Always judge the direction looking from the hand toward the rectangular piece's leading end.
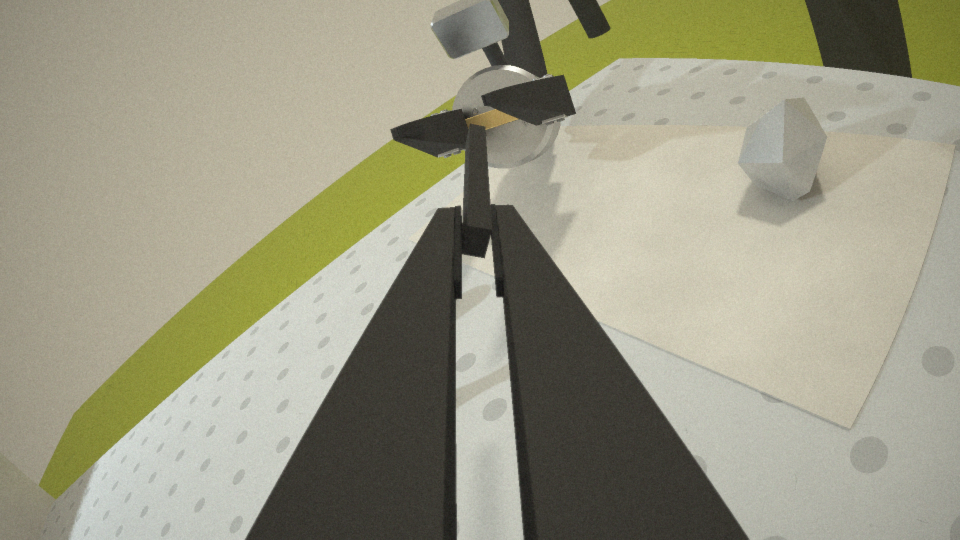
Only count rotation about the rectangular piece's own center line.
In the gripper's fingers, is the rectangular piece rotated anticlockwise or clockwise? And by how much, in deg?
clockwise, 14 degrees

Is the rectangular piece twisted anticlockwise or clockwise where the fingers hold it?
clockwise
